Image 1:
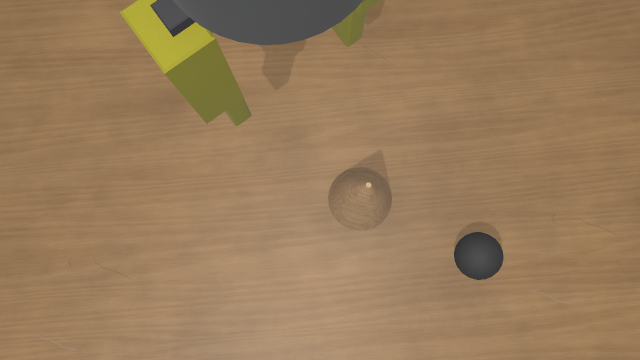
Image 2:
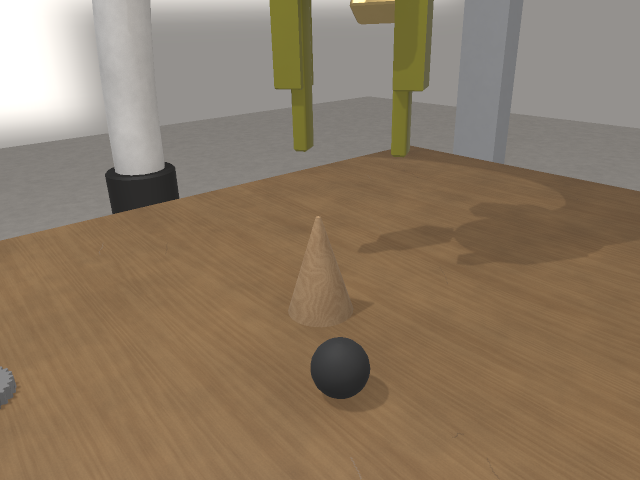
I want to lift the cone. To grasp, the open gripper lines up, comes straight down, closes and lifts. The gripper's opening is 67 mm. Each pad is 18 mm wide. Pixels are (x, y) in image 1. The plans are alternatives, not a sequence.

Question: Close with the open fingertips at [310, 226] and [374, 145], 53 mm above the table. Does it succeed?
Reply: No.

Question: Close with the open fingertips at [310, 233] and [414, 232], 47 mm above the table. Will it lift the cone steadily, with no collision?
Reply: No.

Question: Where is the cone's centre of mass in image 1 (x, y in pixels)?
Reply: [362, 195]

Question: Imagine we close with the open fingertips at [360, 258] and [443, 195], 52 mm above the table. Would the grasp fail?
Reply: Yes

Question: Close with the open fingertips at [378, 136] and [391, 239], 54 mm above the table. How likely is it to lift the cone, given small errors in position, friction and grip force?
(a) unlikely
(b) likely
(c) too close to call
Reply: c
